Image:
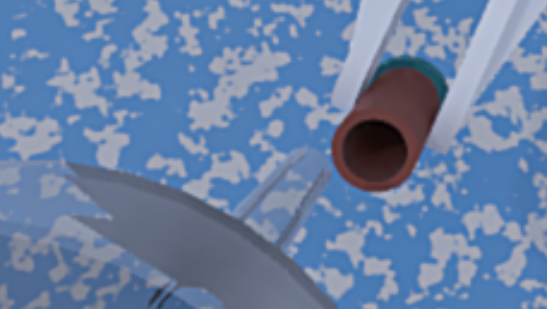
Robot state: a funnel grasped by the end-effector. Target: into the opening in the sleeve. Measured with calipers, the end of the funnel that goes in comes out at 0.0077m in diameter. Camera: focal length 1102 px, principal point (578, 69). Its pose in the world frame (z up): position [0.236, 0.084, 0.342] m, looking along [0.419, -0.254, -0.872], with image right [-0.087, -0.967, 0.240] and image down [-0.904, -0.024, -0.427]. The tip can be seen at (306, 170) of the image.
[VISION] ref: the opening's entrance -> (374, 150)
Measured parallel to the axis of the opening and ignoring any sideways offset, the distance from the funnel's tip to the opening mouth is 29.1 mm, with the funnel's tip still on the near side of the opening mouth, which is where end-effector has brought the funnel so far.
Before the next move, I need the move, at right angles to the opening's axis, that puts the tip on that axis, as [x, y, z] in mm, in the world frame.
[-4.6, -4.0, -2.3]
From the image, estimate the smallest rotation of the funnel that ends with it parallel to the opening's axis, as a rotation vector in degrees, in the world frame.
[0, 0, 0]
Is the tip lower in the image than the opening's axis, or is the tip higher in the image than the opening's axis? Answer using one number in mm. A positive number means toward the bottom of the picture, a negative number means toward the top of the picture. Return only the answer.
-5.3
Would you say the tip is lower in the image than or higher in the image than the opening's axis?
Higher
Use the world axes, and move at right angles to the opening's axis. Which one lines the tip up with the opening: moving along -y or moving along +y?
-y
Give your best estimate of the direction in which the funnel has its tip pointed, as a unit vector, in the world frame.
[0.59, -0.22, -0.78]
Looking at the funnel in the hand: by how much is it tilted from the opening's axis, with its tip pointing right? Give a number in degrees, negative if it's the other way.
0
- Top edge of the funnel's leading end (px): (305, 147)
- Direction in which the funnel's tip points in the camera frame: [-0.03, -0.19, 0.98]
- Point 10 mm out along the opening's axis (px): (363, 169)
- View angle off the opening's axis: 18°
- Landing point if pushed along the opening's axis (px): (348, 117)
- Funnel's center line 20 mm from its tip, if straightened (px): (266, 222)
